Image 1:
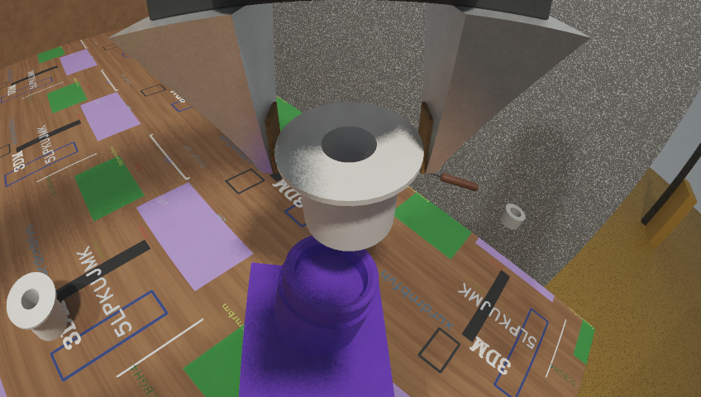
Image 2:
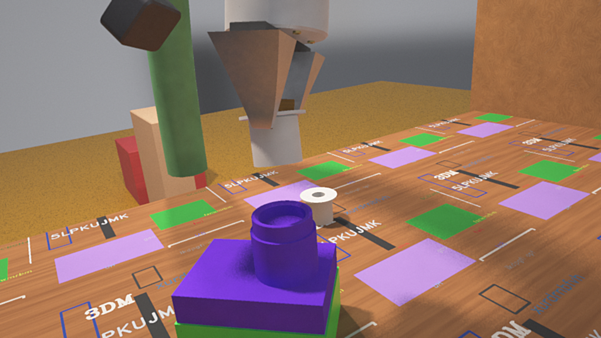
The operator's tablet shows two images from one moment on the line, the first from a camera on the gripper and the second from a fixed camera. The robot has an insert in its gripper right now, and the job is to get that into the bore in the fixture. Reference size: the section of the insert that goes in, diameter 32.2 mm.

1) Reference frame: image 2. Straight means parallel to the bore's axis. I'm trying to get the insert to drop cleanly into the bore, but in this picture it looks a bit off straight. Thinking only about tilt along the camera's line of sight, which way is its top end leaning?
Away from the camera

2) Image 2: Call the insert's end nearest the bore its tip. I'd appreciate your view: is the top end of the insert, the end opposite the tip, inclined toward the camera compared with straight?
No

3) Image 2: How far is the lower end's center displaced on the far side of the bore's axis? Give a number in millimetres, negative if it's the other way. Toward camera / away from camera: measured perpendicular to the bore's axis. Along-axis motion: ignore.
0
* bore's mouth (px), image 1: (332, 270)
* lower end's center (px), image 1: (349, 212)
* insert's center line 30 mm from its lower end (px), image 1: (349, 150)
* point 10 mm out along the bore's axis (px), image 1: (337, 256)
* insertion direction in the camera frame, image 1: [-0.22, 0.71, 0.67]
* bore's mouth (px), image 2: (281, 212)
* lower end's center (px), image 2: (278, 163)
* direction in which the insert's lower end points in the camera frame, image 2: [0.12, 0.99, 0.10]
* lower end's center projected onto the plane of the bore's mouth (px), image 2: (283, 212)
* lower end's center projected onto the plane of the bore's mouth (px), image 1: (331, 268)

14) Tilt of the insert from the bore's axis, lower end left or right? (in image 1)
right

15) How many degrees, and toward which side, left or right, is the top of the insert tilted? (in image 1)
11 degrees, left
